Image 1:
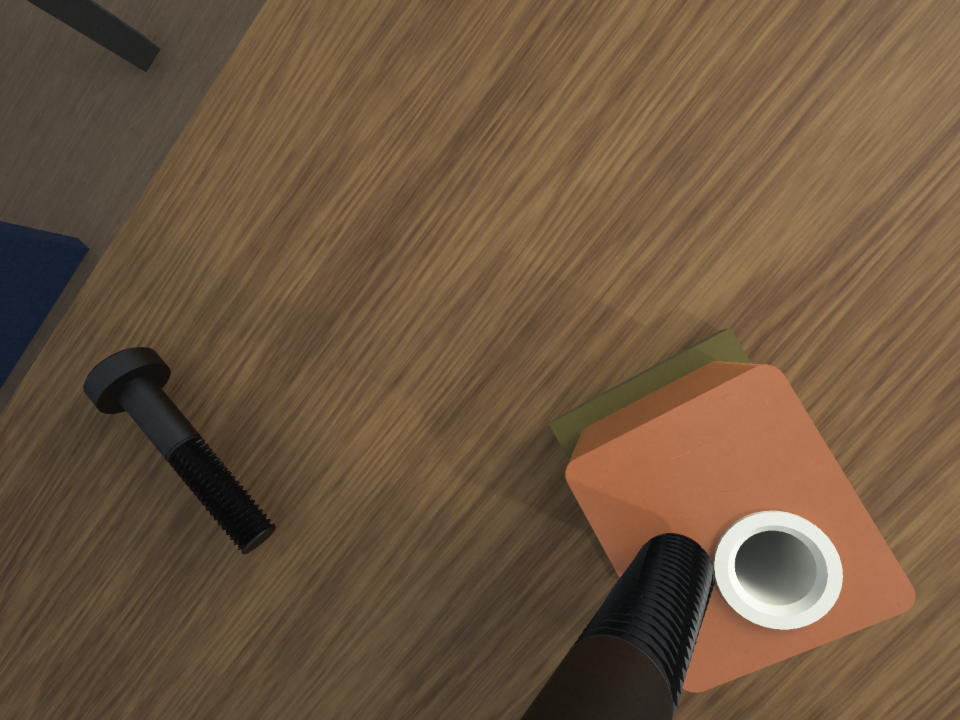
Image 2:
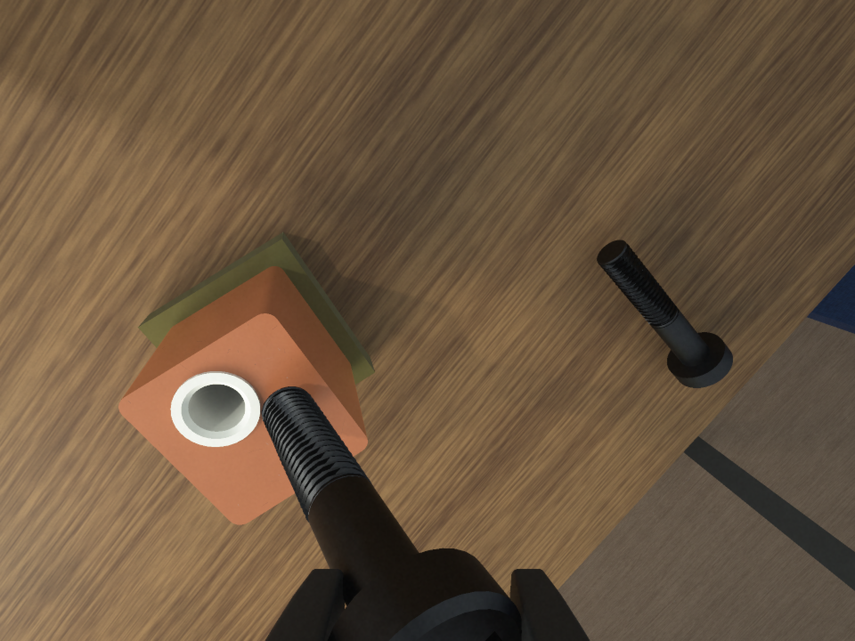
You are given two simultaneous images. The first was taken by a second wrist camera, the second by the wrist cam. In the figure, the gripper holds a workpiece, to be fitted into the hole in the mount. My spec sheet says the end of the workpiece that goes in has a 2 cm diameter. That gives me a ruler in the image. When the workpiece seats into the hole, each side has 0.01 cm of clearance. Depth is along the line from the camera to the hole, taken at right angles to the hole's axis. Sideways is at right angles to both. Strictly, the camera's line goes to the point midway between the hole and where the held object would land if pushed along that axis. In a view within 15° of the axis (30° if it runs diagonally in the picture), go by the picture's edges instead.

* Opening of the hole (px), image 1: (777, 570)
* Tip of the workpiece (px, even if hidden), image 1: (676, 568)
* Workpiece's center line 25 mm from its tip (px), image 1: (657, 605)
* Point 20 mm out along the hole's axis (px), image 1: (801, 603)
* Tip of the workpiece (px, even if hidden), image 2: (287, 409)
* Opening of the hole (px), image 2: (216, 410)
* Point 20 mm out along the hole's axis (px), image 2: (207, 439)
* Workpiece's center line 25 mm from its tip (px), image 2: (306, 441)
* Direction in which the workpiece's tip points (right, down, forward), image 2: [-0.48, -0.29, 0.83]
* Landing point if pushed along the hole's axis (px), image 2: (288, 403)
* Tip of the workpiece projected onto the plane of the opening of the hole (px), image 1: (674, 561)

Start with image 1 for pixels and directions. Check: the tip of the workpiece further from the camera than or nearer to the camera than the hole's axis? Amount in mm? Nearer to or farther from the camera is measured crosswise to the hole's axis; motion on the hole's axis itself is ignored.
Nearer, 12 mm

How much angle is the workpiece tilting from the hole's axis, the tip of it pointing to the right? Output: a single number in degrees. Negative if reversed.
14

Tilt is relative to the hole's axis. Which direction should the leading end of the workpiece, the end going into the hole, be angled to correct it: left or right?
left

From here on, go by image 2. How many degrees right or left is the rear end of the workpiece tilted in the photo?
14° right.

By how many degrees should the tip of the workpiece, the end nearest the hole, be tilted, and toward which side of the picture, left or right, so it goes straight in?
14° to the right
